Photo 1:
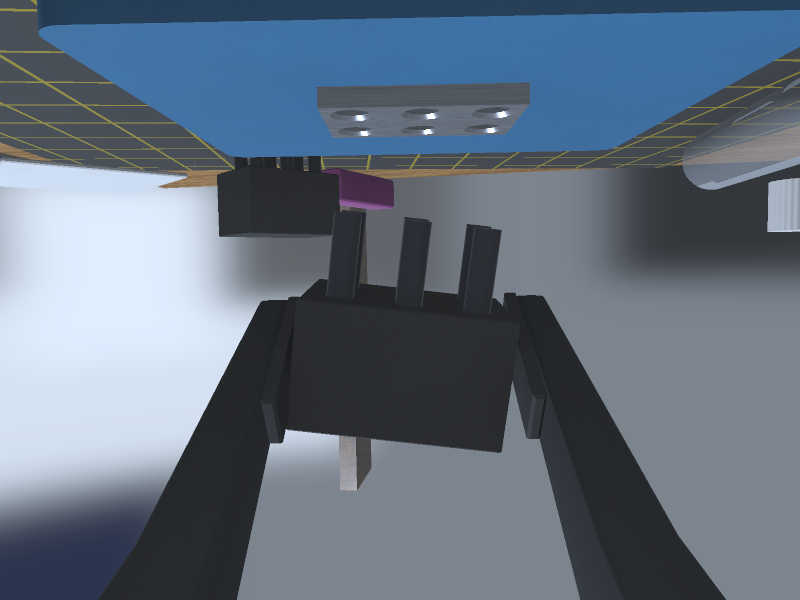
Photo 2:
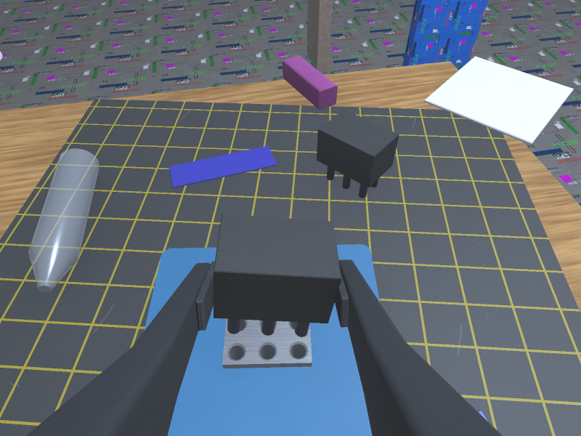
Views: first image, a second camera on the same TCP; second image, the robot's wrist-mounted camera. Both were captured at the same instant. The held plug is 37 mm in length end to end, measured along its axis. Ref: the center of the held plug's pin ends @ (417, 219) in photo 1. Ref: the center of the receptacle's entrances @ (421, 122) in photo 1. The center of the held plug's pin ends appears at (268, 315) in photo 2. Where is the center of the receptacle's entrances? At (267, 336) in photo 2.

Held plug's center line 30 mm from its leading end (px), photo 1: (399, 378)
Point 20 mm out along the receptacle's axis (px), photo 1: (423, 234)
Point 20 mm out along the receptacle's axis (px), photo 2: (265, 311)
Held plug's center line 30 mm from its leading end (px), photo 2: (276, 260)
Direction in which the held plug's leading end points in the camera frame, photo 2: [-0.12, 0.74, 0.66]
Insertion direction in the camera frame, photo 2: [0.01, 0.67, 0.74]
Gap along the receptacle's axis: 17 mm
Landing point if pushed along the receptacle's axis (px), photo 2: (270, 337)
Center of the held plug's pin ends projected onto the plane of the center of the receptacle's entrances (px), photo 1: (415, 122)
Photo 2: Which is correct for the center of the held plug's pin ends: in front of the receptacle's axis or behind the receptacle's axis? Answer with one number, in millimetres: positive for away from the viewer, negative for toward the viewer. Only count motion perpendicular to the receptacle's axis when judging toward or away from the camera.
0
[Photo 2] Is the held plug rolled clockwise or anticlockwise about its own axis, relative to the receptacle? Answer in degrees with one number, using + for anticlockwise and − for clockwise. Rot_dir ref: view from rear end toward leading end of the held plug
0
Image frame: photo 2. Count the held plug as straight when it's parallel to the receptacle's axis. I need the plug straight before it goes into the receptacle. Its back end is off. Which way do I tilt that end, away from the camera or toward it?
Toward the camera.
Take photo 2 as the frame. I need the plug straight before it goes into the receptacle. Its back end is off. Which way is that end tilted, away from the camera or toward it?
Away from the camera.
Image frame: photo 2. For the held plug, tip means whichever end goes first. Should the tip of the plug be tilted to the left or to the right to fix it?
The tip should be tilted to the right.
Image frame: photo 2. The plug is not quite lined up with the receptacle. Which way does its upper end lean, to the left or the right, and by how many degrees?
To the right, 8°
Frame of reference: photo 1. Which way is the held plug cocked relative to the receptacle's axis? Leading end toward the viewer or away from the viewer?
Toward
